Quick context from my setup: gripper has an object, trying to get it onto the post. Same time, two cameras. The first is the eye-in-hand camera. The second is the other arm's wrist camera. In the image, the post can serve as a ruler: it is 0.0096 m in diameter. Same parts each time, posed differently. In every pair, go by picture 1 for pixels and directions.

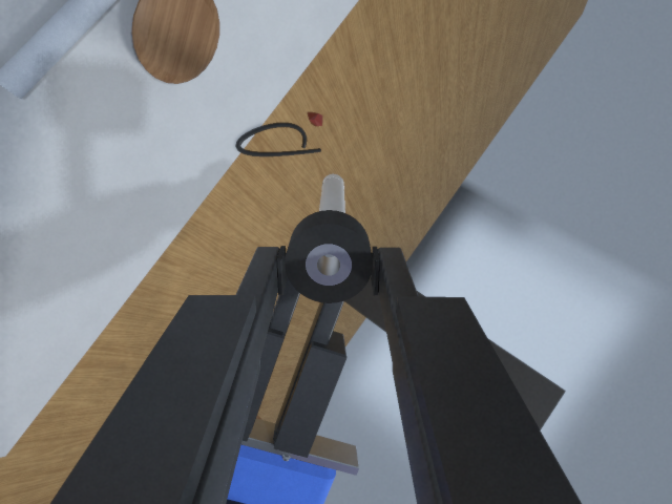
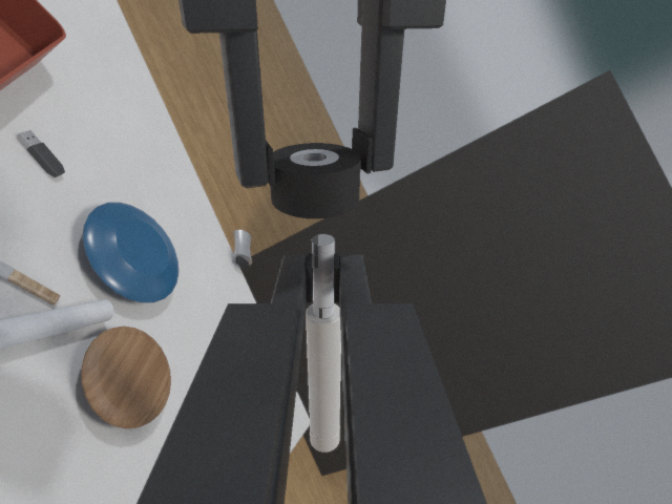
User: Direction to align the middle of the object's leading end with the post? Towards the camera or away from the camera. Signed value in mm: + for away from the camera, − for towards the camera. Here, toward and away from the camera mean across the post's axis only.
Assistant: 9.0
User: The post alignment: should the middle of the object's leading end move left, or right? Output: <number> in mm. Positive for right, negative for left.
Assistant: 0.5
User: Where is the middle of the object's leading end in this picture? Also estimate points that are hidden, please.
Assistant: (329, 247)
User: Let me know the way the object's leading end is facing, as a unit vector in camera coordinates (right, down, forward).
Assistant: [0.02, -0.39, 0.92]

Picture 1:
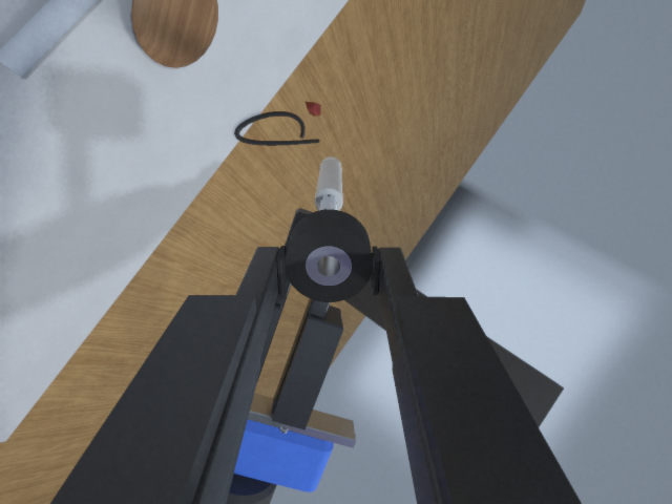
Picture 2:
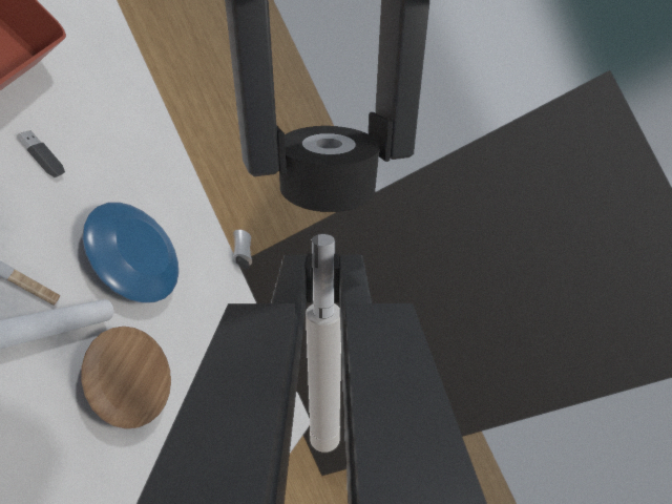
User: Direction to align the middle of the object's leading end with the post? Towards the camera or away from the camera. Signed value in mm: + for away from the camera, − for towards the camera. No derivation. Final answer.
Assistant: -1.9
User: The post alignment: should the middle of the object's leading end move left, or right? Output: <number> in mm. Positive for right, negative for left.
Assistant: -1.6
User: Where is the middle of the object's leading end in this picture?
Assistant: (329, 245)
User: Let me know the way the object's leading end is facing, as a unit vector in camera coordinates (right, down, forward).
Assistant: [0.02, -0.46, 0.89]

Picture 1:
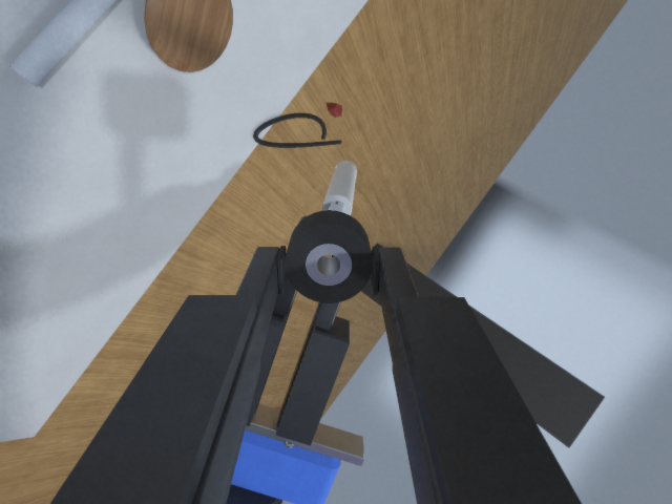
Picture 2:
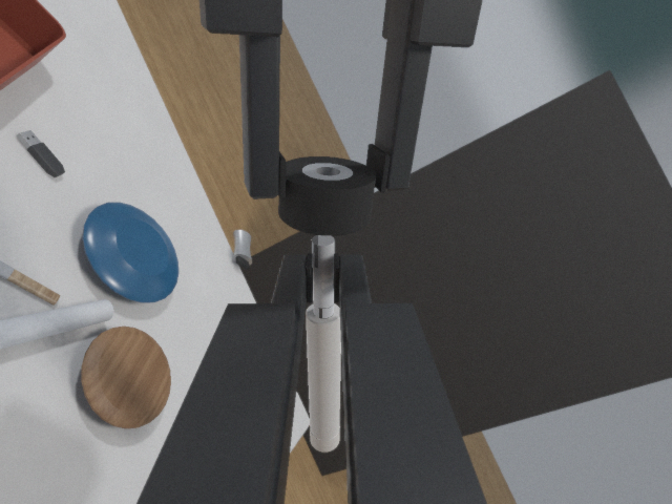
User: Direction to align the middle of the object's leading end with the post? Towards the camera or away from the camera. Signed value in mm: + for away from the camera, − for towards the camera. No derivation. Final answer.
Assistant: -2.0
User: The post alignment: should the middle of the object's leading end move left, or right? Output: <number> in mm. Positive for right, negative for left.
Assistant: -0.6
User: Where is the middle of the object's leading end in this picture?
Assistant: (329, 247)
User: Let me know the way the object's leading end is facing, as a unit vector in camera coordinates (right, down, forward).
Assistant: [0.02, -0.38, 0.93]
